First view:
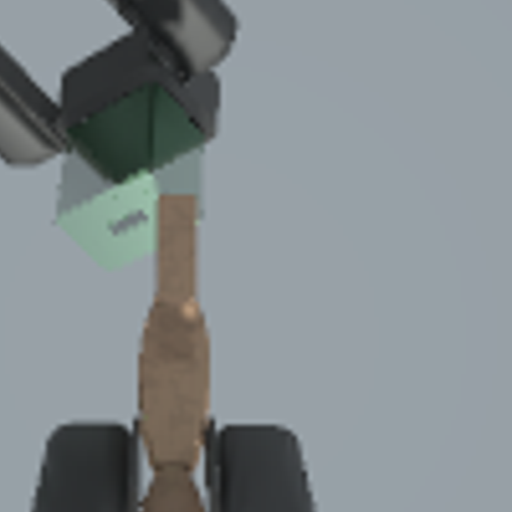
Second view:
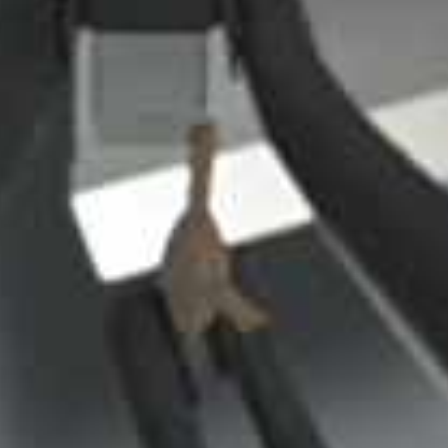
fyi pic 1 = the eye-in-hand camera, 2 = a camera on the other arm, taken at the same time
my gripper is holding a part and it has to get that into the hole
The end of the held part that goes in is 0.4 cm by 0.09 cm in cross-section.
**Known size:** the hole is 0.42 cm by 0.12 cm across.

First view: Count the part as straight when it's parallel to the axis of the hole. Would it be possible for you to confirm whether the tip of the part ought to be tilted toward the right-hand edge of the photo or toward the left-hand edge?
It ought to be tilted toward the right-hand edge.
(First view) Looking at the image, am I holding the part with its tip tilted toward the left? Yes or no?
Yes
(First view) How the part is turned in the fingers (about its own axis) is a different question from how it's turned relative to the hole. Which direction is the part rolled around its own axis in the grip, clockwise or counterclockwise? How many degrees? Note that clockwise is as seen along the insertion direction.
Hard to tell from this view: somewhere between 21 degrees clockwise and 17 degrees counterclockwise. I'd look again from closer, or from another side.
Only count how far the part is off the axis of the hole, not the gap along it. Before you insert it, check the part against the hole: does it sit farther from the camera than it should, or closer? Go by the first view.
Closer
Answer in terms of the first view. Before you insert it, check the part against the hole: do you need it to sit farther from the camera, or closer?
Farther
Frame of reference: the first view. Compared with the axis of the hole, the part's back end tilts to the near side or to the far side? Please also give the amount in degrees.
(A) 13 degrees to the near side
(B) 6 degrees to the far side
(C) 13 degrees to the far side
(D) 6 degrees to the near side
B
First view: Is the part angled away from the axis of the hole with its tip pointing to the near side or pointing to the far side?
near side
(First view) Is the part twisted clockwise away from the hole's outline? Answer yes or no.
Yes
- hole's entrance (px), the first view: [127, 222]
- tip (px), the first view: [177, 197]
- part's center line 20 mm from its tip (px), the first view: [174, 363]
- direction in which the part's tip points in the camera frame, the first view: [0.01, -0.82, 0.58]
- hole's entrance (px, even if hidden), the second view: [149, 123]
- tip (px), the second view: [204, 125]
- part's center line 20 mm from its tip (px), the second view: [193, 257]
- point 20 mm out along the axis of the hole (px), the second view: [148, 267]
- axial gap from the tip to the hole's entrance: 0.2 mm
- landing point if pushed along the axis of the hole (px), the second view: [204, 123]
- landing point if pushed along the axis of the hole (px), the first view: [177, 196]
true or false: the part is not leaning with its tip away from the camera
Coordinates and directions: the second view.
true
